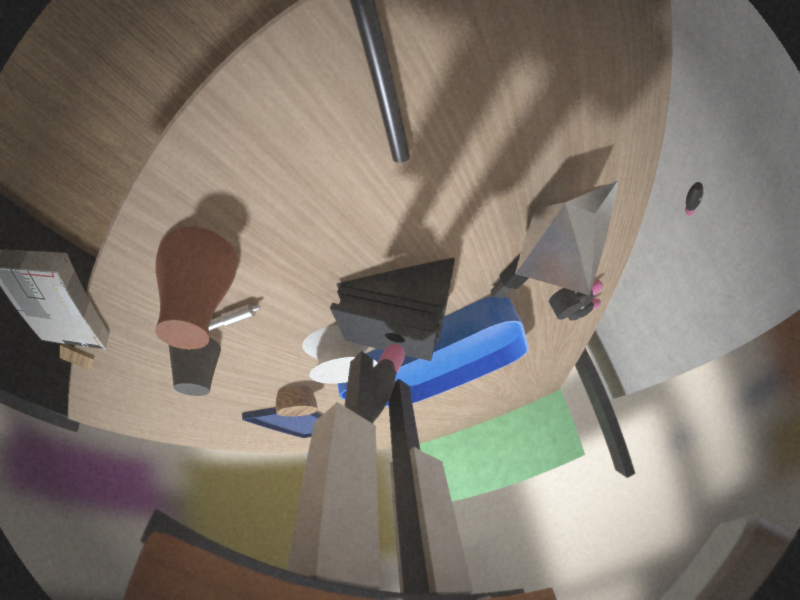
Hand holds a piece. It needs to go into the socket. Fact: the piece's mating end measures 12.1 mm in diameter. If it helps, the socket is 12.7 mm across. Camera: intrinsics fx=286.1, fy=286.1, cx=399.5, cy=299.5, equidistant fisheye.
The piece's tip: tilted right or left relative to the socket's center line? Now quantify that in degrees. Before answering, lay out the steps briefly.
Tip at (397,347)
30 mm back along its center line: (374,392)
If it were straight, that would be at (382,396)
The difference has a component of 8.8 px left
At about 1.88 px/mm, that's 8.8 / 1.88 = 4.7 mm
Its tail end leans asin(4.7 / 30) = 9° that way, so its tip points right
So: 9 deg right

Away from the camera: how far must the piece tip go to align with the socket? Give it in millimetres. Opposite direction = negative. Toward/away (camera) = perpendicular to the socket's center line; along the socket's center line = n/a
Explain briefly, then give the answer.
Tip at (397,347), socket at (394,337)
Gap along the axis ≈ 8.0 mm
Pushed straight in, it lands at (401,335)
Its miss has a component of 4.5 px closer to the camera
Scale that way ≈ 0.67 px/mm
Offset = 4.5 / 0.67 = 6.7 mm
So: +6.7

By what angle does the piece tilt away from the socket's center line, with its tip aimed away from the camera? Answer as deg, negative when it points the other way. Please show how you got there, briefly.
If it were straight, the piece would be seen about 69° from end-on
It's seen about 65° from end-on
Its tail end leans 69 - 65 = 4° closer to the camera, so its tip points farther from the camera
So: +4
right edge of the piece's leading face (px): (404,350)
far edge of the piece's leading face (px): (396,350)
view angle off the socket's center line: 67 deg
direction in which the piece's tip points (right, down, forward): [0.40, -0.73, 0.56]
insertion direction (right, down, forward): [0.26, -0.82, 0.51]
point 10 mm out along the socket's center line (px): (390,352)
